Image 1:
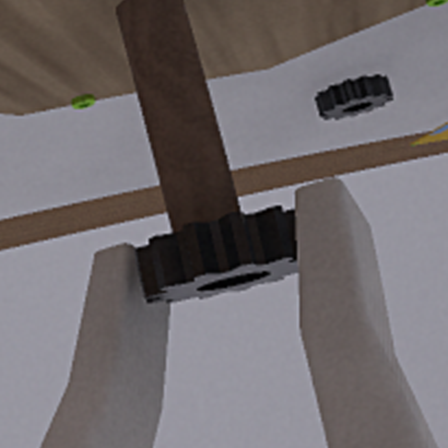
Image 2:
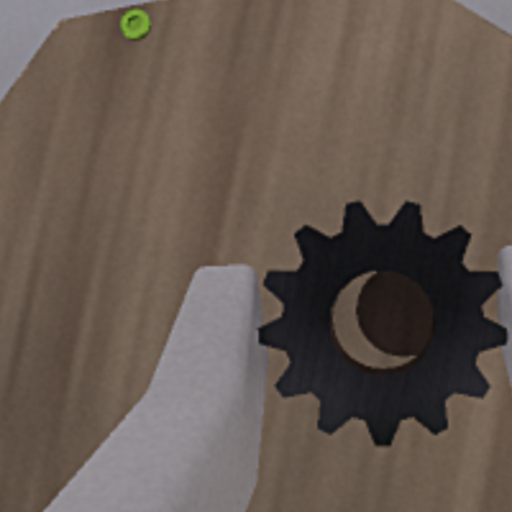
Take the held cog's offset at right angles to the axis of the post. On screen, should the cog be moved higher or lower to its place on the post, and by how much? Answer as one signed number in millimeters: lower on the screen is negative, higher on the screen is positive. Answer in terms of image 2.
+1.1 mm

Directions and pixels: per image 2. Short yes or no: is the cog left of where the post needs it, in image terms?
Yes

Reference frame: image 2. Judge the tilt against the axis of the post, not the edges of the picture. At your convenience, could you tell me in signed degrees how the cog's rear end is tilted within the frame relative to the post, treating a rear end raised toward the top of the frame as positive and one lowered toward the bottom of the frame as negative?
-4°

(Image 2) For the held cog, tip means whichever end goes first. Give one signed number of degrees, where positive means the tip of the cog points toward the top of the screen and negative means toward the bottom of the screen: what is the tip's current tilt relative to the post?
4

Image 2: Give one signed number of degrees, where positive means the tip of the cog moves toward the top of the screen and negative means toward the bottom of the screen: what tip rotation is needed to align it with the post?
-4
